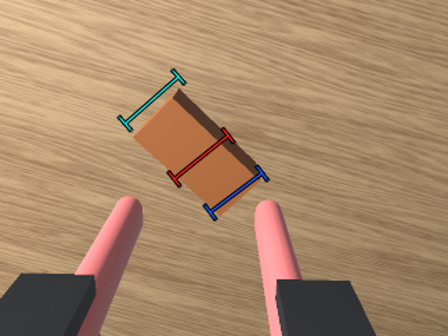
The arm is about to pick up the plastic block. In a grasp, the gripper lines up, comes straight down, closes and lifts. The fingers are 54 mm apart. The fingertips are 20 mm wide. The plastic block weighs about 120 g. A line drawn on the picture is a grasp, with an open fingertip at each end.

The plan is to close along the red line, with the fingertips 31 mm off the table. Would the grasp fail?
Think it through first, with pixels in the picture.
Open fingertips: (174, 178) and (228, 135)
Way in: clear.
The fingers overlap it by 5 mm from their tips.
Width at the pads: 42 mm
Once gripped, the pads press on it about 5° from head-on.
Weight: about 120 g
Center of mass: (199, 151), 1 mm horizontally from the middle of where it's gripped
The pads can hold that.
Answer: No
